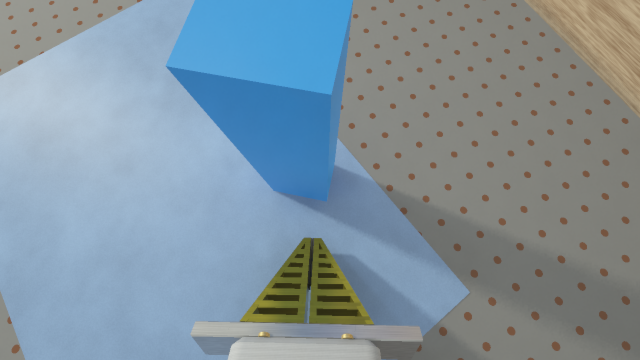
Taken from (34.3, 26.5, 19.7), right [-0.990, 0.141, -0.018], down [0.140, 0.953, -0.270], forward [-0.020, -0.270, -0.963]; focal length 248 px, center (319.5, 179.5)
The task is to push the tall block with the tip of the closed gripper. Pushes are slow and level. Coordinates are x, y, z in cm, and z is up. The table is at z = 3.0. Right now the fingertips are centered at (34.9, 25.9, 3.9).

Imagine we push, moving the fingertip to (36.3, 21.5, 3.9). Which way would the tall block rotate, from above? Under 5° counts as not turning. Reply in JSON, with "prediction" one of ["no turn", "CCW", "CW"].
{"prediction": "CW"}
